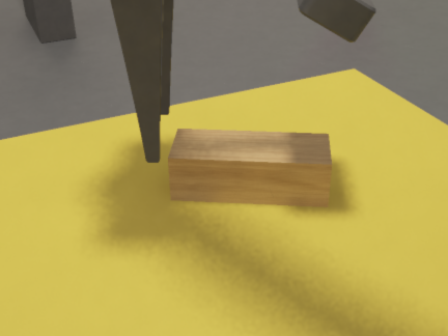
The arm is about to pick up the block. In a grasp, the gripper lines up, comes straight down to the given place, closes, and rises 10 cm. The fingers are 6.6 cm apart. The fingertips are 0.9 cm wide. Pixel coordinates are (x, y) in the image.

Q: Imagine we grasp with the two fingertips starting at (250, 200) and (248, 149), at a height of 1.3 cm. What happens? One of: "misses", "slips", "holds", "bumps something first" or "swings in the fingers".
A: holds
